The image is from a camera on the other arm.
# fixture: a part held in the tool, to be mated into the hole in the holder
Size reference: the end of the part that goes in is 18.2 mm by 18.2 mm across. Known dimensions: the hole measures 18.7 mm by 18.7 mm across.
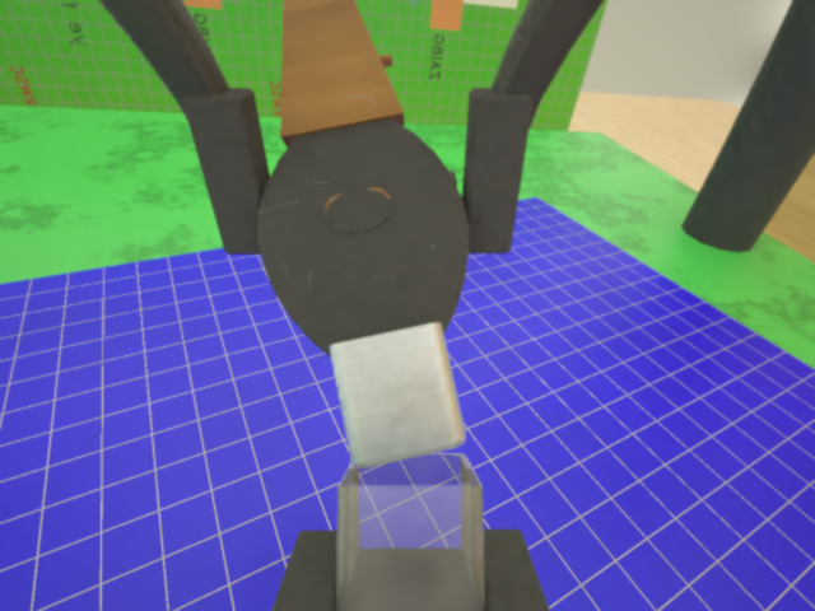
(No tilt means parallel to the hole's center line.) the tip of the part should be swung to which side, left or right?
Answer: left
